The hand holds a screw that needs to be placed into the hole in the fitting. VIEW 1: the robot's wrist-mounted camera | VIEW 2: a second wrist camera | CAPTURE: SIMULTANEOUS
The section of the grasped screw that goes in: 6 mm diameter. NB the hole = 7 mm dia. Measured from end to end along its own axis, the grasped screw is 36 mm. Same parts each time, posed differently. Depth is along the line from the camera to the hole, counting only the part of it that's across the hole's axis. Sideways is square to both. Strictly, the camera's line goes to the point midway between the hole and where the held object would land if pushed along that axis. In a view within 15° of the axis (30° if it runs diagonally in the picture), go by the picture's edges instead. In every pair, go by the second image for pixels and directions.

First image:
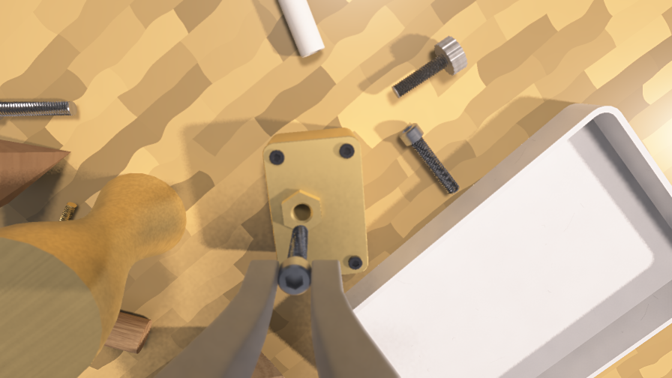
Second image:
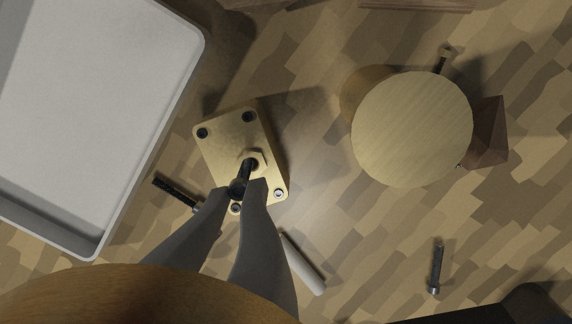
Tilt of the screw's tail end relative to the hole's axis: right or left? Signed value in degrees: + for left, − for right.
-1.1
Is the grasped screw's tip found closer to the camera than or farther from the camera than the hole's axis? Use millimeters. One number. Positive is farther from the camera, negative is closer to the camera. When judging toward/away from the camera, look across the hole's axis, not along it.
-3.3
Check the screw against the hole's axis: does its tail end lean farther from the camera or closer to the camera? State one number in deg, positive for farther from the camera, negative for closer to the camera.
1.0
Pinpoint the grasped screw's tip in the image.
(247, 163)

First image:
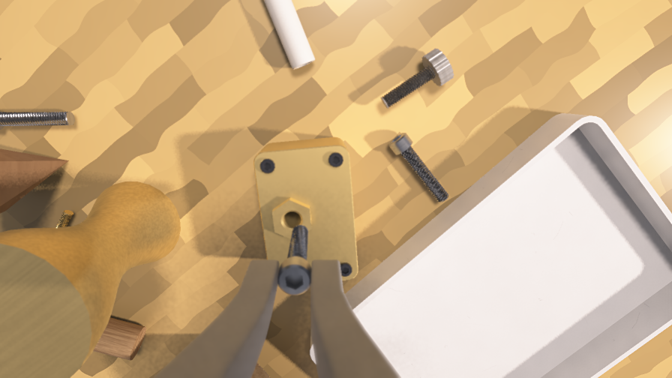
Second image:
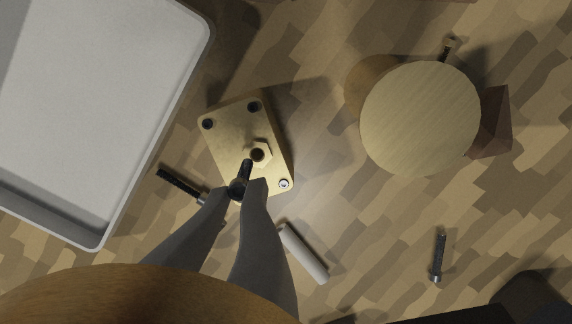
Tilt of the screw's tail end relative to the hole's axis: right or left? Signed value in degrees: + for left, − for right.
0.0
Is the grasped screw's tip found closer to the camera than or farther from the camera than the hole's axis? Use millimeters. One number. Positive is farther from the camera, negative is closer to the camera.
1.8
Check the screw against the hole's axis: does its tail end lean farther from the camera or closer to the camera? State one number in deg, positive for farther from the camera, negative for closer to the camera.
0.0
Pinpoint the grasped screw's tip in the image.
(247, 163)

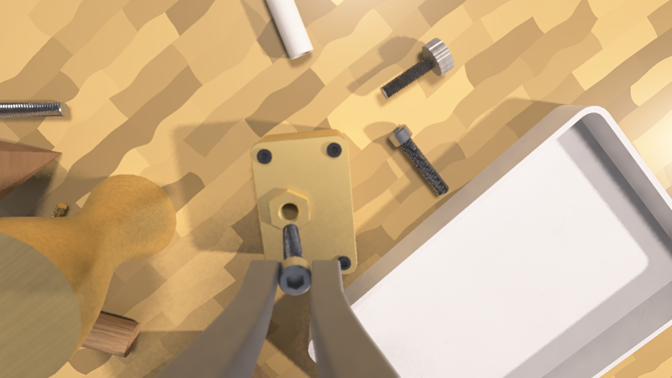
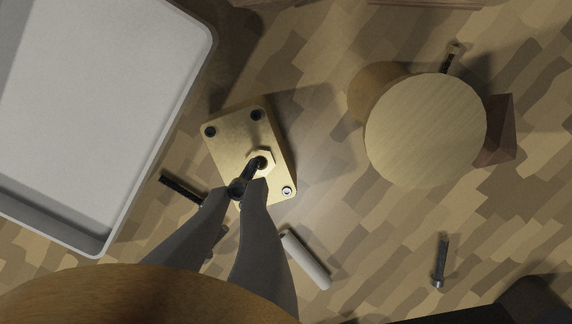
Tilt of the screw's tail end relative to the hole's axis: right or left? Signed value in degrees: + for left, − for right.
6.1
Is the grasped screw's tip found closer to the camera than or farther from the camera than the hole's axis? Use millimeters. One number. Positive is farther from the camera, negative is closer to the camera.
-2.9
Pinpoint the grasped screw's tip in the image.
(254, 162)

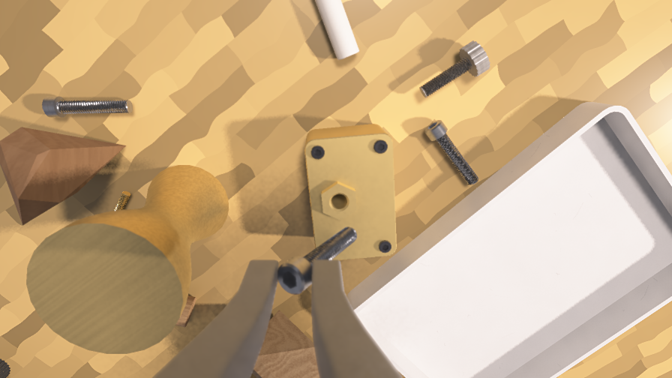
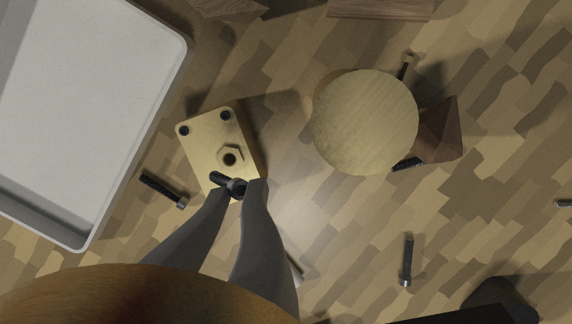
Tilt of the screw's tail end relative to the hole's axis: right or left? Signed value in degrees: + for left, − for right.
-31.2
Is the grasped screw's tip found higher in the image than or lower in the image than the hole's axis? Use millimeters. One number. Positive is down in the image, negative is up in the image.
0.0
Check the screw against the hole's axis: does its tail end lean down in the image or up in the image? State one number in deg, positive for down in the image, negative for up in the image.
-6.5
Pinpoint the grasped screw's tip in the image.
(214, 176)

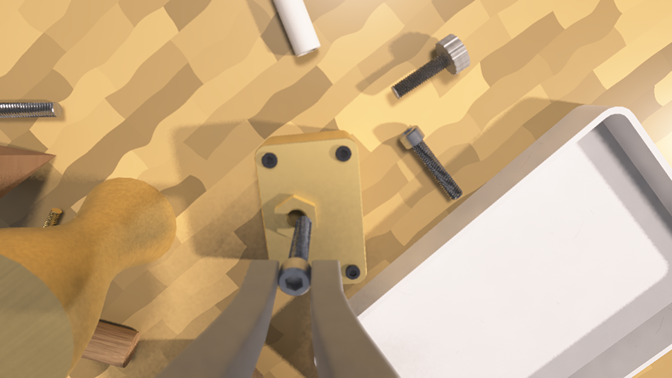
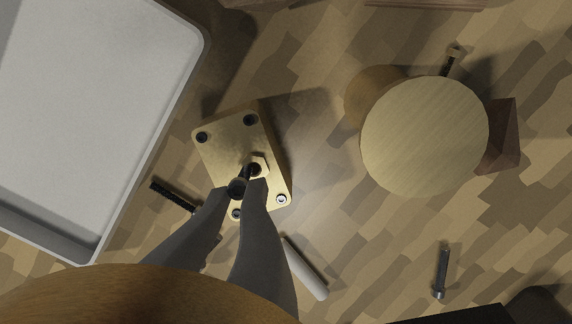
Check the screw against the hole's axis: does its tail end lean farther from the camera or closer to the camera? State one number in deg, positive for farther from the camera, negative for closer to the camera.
-6.7
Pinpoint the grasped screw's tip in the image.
(247, 170)

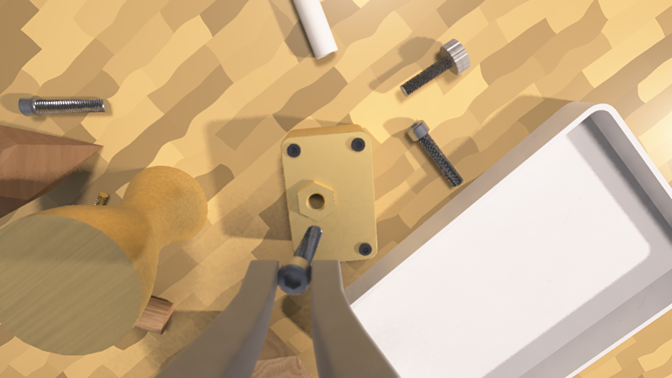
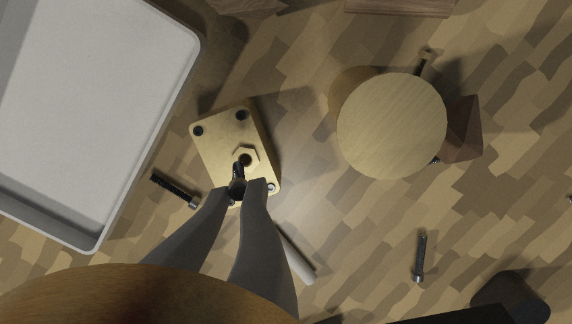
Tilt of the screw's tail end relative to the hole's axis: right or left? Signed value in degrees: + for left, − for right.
-7.2
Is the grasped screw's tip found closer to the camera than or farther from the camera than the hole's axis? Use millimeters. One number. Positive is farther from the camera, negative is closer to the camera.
-3.6
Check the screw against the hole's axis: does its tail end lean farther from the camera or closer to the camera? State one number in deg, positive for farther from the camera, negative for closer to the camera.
-4.2
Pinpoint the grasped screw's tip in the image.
(238, 166)
